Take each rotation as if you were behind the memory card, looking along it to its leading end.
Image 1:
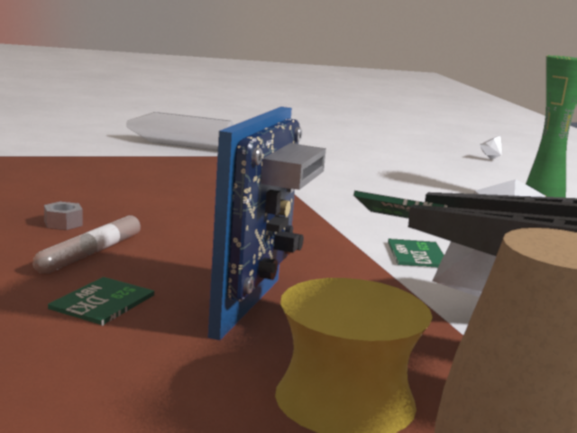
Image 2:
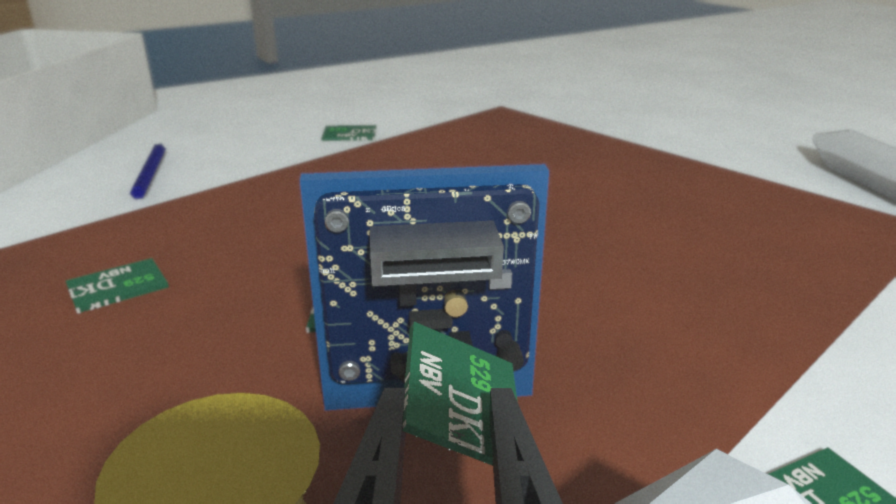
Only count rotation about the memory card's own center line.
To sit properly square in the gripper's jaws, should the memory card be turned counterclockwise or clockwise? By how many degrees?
counterclockwise, 27.1°
